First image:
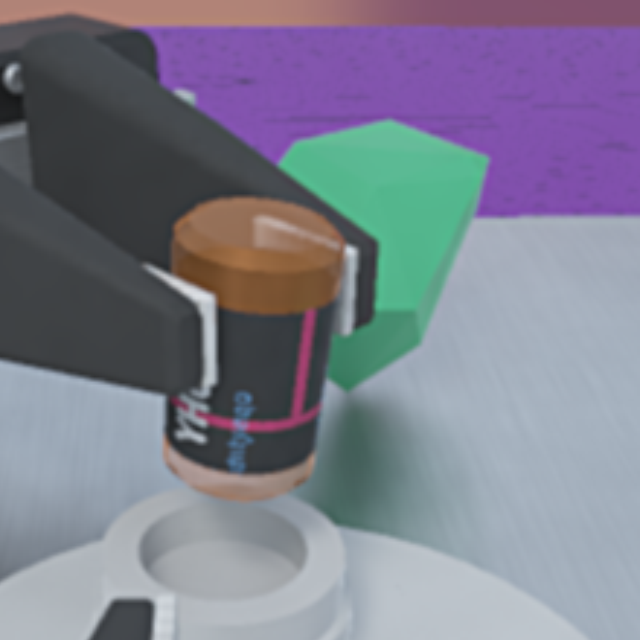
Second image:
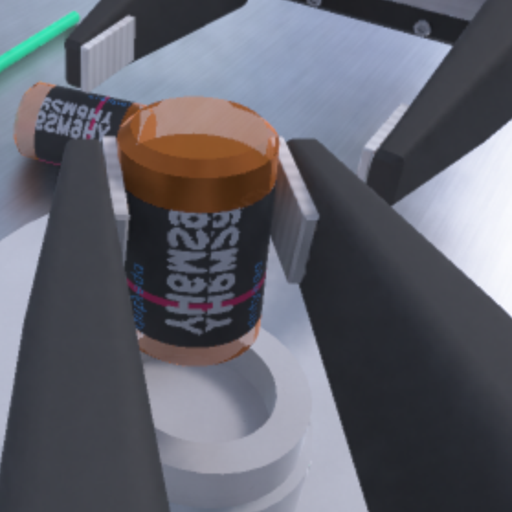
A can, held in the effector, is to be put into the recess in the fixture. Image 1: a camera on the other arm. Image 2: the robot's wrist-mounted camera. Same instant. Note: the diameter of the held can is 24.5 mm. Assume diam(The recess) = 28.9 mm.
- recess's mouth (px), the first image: (223, 549)
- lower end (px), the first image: (237, 466)
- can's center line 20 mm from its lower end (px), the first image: (248, 353)
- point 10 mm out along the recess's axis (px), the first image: (223, 499)
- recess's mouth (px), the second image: (197, 380)
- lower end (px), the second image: (187, 325)
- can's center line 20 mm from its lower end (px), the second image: (192, 232)
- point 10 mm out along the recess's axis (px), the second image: (203, 341)
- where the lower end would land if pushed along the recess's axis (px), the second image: (179, 382)
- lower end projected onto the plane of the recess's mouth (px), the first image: (236, 539)
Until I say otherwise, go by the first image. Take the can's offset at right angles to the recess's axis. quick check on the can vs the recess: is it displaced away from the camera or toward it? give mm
away from the camera, 2.7 mm
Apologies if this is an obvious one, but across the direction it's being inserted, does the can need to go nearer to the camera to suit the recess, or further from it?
nearer
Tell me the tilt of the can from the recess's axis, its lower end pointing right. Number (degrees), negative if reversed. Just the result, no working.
-4
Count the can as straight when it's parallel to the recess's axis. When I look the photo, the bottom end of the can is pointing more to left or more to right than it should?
left
